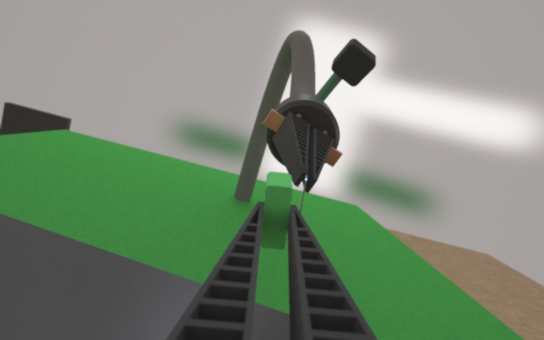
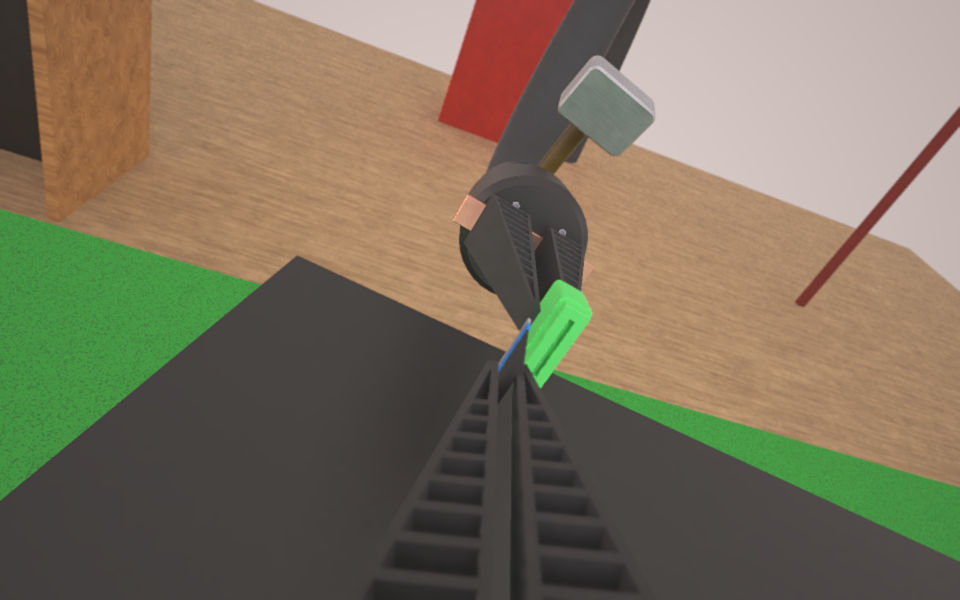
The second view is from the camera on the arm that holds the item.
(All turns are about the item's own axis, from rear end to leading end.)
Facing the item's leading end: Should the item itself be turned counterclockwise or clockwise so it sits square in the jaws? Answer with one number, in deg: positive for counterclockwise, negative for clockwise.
-24.2

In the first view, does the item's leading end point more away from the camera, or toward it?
Toward
